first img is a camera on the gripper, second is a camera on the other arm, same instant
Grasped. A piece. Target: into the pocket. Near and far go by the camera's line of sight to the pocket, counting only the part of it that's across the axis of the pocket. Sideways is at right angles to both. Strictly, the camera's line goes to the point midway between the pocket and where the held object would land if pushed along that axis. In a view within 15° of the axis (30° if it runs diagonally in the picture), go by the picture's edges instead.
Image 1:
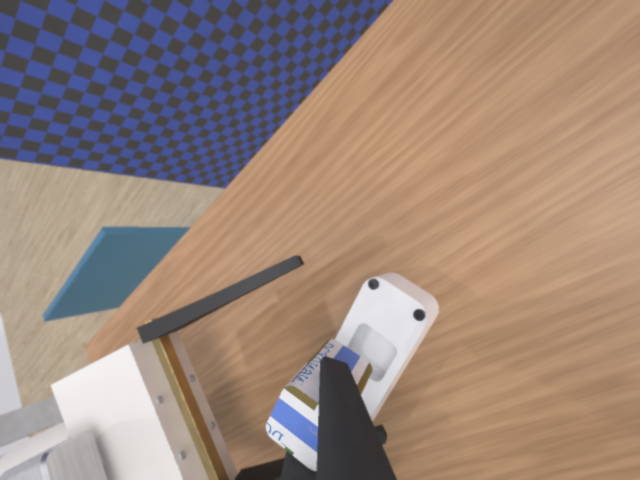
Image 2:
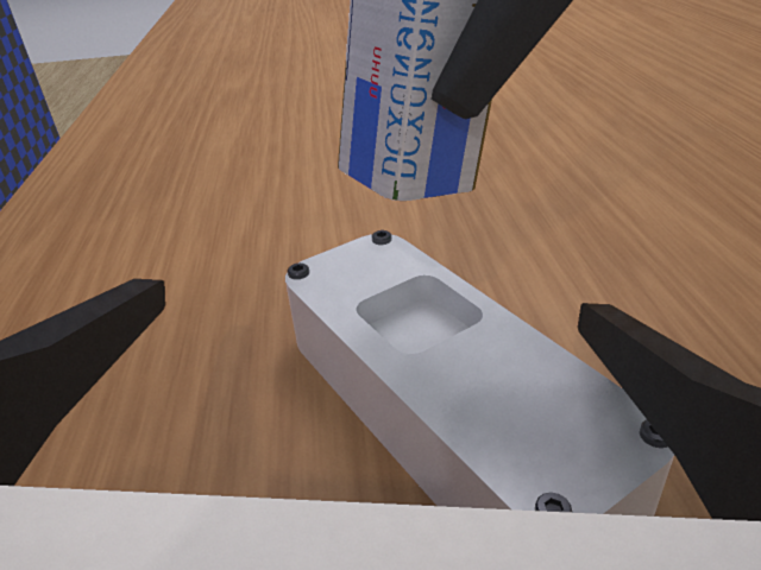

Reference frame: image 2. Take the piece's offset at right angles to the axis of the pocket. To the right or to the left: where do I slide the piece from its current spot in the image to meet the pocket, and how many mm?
To the right, 2 mm
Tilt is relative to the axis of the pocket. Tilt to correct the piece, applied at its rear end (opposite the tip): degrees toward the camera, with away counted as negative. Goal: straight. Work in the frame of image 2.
7.2°
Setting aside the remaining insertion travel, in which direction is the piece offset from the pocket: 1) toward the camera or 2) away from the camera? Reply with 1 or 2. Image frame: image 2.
2
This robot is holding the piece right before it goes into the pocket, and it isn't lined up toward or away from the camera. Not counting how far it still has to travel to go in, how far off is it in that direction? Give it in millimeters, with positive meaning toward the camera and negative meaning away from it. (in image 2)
-3 mm
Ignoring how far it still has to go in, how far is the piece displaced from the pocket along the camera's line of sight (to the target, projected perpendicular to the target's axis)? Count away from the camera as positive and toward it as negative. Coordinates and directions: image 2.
+3 mm
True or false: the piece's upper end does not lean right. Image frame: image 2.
false
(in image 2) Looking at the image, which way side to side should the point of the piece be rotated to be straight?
Right
